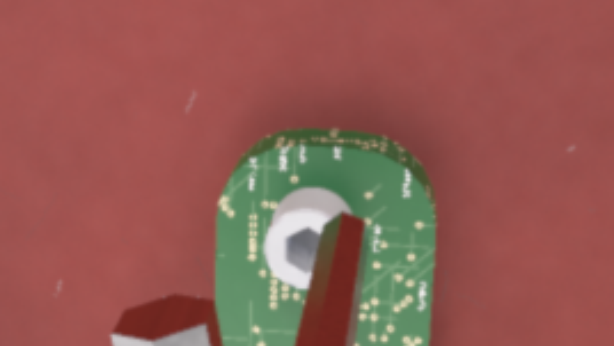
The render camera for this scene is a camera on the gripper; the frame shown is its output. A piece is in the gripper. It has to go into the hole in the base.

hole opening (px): [307, 250]
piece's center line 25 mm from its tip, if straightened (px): [329, 323]
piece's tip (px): [346, 232]
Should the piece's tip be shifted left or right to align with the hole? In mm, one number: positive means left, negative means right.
+4
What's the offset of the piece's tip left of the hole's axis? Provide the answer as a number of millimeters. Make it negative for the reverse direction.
-4
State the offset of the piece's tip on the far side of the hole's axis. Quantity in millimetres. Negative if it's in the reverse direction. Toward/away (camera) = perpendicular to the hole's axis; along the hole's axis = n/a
-8
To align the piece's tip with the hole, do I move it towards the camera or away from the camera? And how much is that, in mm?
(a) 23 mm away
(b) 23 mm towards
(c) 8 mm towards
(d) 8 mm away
d
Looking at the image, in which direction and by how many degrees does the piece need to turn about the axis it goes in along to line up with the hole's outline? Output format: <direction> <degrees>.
clockwise 11
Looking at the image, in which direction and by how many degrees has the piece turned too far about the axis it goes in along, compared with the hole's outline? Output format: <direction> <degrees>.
counterclockwise 11
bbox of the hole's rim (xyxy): [285, 227, 329, 272]
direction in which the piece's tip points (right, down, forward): [0.06, -0.25, 0.97]
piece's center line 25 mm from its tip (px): [329, 323]
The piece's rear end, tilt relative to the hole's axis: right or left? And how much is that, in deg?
0°
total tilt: 0°
